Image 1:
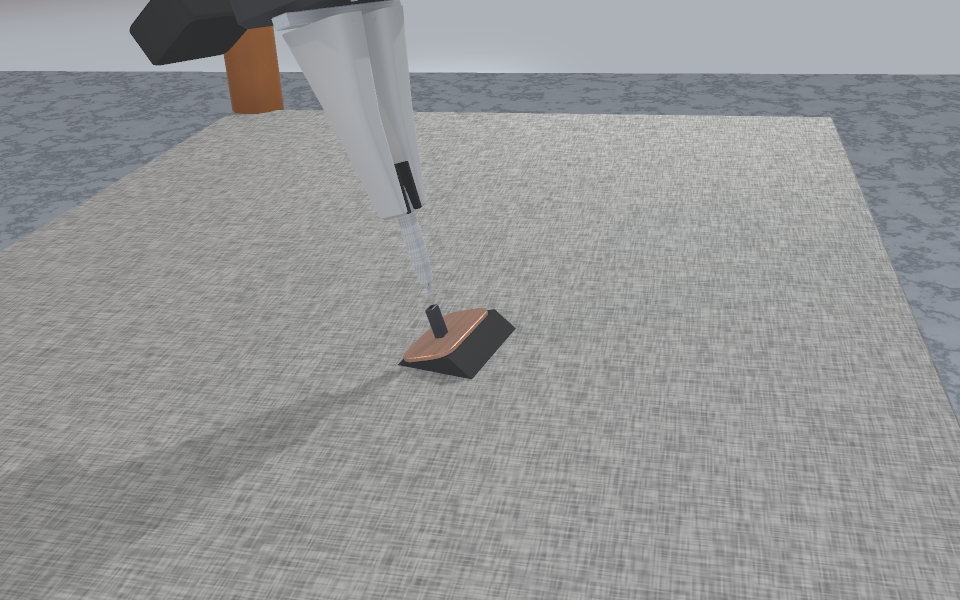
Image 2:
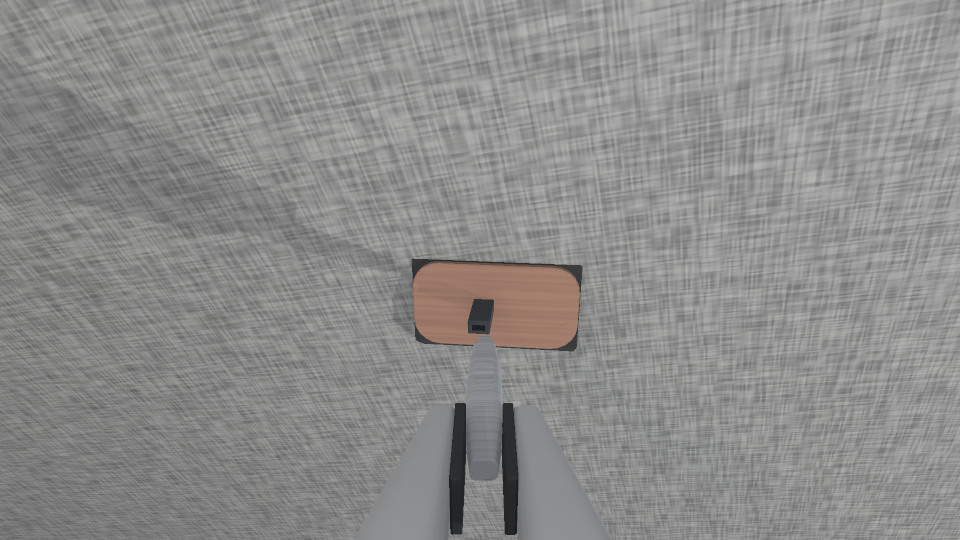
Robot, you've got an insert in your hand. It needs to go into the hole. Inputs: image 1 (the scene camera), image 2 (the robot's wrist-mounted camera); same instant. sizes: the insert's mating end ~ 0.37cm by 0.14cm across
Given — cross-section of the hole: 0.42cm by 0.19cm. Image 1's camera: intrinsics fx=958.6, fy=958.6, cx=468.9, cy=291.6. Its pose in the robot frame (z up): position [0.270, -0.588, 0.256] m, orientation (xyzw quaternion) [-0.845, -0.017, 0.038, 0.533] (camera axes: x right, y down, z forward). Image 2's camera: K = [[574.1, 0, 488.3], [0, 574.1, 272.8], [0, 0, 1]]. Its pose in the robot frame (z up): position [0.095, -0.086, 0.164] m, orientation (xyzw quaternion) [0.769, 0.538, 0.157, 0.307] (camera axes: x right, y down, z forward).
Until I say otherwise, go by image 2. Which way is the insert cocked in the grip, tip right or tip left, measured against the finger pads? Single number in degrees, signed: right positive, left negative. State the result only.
0

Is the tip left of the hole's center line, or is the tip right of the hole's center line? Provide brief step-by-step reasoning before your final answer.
Tip at (484, 337), hole at (478, 327)
Gap along the axis ≈ 4.9 mm
Pushed straight in, it lands at (486, 330)
Its miss has a component of 7.8 px right
Scale that way ≈ 3.18 px/mm
Offset = 7.8 / 3.18 = 2.5 mm
Answer: right

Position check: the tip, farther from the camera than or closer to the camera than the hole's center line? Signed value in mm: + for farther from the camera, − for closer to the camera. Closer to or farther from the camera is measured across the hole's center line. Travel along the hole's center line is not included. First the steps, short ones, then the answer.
Image 2: tip at (484, 337), hole at (478, 327)
Image 1: tip at (431, 296), hole at (431, 307)
Let g be the gap along the axis, d the offset away from image 2's camera, and s the offset to the right in image 2
s ≈ 2.4 mm
In image 2 it looks 2.5 mm out along the axis: 0.47 g + 0.88 d - 0.01 s = 2.5
In image 1 it looks 5.2 mm out along the axis: 0.96 g - 0.2 d + 0.2 s = 5.2
Solving: g = 5.0 mm, d = 0.2 mm
Answer: 0.2

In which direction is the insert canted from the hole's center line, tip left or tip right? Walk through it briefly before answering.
Tip at (484, 337)
50 mm back along its center line: (484, 443)
If it were straight, that would be at (462, 443)
The difference has a component of 21.0 px right
At about 4.42 px/mm, that's 21.0 / 4.42 = 4.8 mm
Its back end leans asin(4.8 / 50) = 6° that way, so its tip points left
Answer: left
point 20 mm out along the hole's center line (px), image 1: (418, 271)
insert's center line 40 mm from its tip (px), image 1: (408, 222)
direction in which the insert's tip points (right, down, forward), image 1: [0.28, 0.94, 0.21]
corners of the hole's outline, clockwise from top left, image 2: (471, 324), (485, 325), (485, 330), (471, 330)
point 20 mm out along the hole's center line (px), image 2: (470, 360)
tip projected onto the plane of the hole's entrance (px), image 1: (434, 304)
